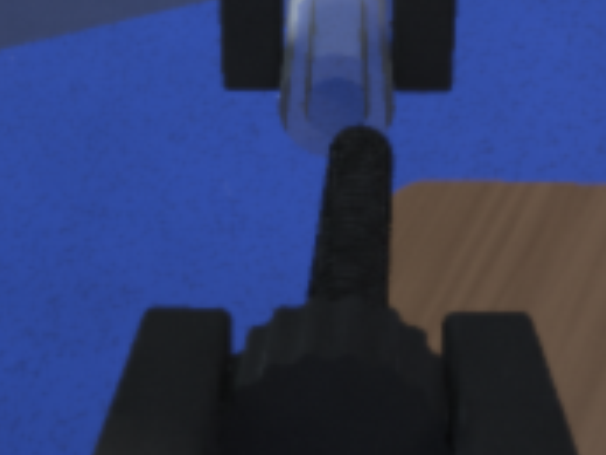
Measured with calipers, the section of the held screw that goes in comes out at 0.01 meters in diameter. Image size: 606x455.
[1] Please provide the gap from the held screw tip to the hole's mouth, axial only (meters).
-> 0.0145
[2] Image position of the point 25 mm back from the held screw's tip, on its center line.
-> (353, 239)
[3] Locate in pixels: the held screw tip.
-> (361, 153)
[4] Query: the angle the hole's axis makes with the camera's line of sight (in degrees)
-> 27
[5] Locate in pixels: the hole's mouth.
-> (336, 107)
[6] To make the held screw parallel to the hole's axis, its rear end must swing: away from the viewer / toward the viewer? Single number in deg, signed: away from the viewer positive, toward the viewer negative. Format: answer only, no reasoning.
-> 3
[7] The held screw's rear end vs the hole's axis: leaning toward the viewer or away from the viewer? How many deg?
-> 3° toward
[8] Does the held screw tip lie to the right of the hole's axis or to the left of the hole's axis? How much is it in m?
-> 0.0037 m right
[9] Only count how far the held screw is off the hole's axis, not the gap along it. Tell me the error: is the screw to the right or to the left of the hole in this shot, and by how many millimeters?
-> To the right, 3.7 millimeters
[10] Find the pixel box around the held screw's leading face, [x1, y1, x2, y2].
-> [329, 124, 393, 181]
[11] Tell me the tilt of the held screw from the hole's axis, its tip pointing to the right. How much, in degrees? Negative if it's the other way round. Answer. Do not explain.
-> 3
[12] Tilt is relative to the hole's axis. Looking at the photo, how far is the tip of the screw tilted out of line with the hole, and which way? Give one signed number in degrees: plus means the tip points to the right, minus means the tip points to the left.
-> 3°
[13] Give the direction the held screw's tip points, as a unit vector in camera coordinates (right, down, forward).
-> [0.07, -0.31, 0.95]
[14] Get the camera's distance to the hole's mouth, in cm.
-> 20.2 cm
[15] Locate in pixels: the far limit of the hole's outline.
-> (337, 136)
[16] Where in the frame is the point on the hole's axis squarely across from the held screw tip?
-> (336, 152)
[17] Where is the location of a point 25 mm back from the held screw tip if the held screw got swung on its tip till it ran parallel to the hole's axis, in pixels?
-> (363, 248)
